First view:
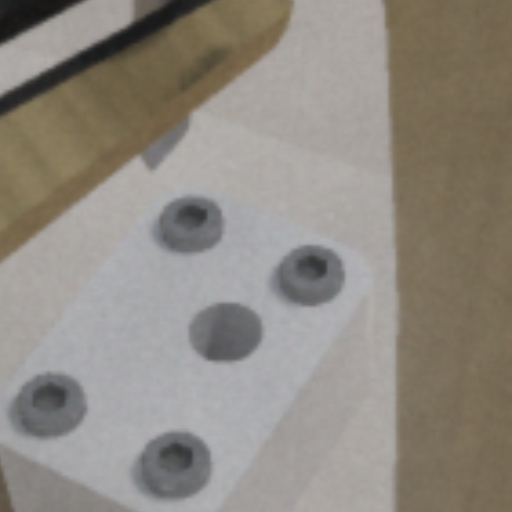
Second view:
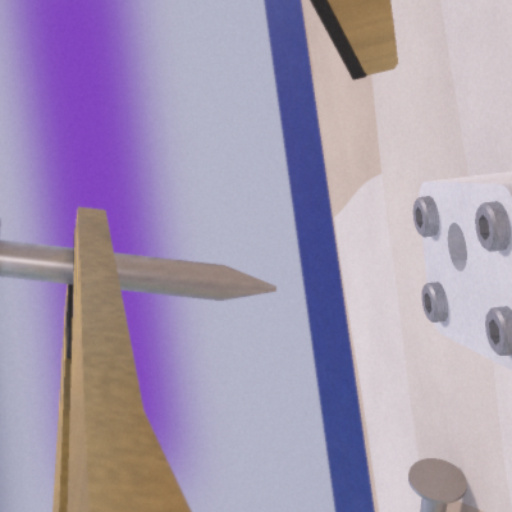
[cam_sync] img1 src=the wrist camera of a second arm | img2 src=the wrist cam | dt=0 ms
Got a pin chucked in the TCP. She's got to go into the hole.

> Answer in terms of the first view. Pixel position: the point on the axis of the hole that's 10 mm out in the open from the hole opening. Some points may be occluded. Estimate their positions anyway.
(219, 268)

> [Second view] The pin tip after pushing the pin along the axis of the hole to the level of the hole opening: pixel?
(471, 267)

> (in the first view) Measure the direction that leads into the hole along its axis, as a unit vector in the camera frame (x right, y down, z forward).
[0.04, 0.64, 0.77]

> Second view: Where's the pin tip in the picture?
(275, 288)

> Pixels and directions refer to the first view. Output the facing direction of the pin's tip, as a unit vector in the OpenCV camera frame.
[-0.11, 0.46, 0.88]

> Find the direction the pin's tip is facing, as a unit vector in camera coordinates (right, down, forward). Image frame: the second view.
[0.99, 0.11, 0.02]

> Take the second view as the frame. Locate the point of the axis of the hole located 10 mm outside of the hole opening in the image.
(387, 254)

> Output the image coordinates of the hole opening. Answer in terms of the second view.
(457, 247)

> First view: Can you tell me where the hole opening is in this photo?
(225, 332)

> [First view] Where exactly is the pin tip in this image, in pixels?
(151, 167)

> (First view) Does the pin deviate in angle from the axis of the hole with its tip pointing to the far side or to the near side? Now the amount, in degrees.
far side, 13°

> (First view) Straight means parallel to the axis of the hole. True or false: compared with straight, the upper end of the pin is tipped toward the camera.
True

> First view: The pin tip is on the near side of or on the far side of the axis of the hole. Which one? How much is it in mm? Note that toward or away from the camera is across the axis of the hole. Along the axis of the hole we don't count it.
near side, 2 mm

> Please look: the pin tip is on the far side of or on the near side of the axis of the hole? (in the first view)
near side

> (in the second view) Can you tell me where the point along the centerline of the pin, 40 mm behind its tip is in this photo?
(3, 258)

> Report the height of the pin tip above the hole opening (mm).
28 mm

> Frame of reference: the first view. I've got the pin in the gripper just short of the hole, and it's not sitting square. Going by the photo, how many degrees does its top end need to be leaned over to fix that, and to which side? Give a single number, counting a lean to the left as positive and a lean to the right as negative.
7°

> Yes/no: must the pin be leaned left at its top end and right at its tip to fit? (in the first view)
yes

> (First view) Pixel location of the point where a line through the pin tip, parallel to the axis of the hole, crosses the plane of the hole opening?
(178, 356)
